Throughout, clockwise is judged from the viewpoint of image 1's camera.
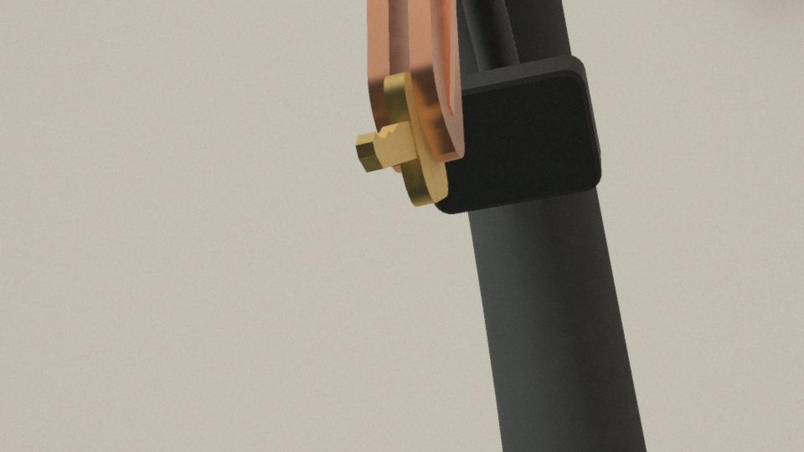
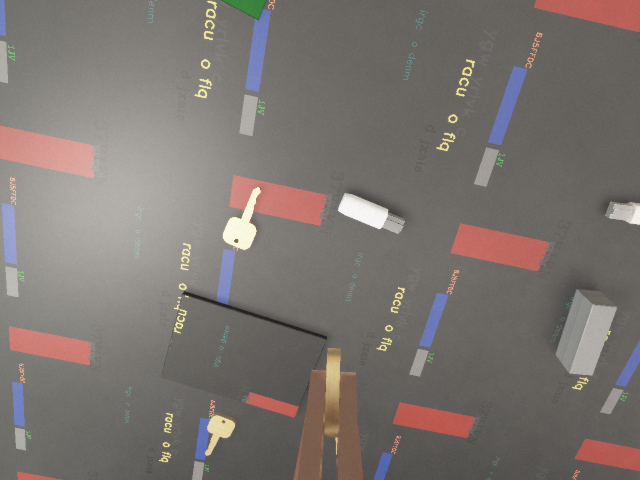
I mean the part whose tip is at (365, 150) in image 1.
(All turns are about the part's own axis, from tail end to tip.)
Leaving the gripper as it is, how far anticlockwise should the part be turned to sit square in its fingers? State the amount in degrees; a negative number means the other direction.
1
